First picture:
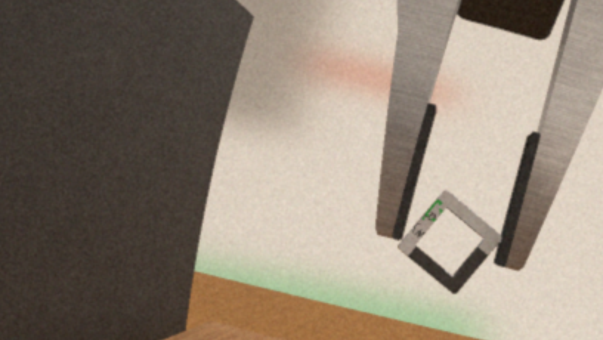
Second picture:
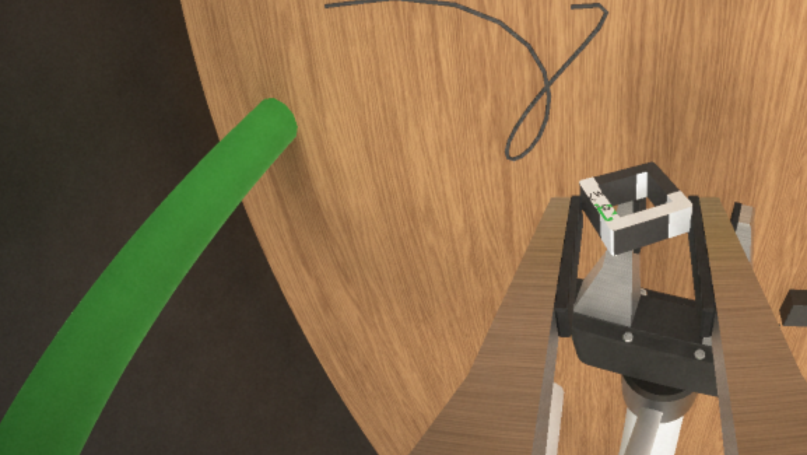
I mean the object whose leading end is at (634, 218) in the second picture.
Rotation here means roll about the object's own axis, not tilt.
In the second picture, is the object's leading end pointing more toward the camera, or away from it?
Away

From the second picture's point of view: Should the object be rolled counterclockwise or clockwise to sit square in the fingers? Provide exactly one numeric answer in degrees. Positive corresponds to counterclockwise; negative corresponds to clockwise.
-25.3

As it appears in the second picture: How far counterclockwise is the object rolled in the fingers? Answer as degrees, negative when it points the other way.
+25.3
